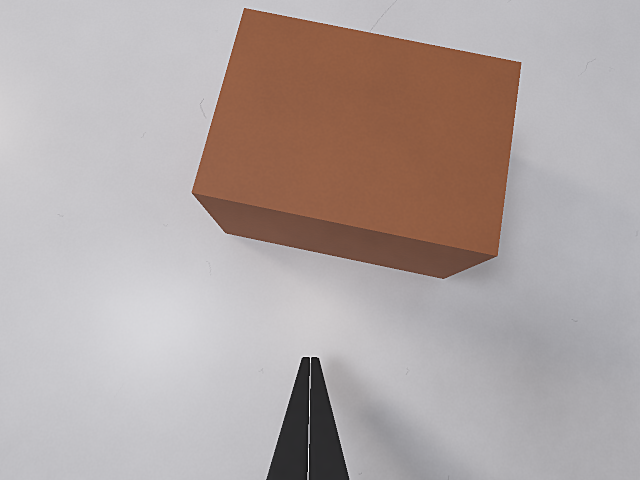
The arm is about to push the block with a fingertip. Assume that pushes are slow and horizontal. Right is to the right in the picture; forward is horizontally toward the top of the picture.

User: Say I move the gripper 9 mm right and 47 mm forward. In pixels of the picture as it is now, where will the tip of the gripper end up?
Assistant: (342, 199)

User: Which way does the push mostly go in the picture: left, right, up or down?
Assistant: up

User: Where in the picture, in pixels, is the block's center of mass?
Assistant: (354, 158)

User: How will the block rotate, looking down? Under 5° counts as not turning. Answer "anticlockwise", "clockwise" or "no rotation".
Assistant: no rotation
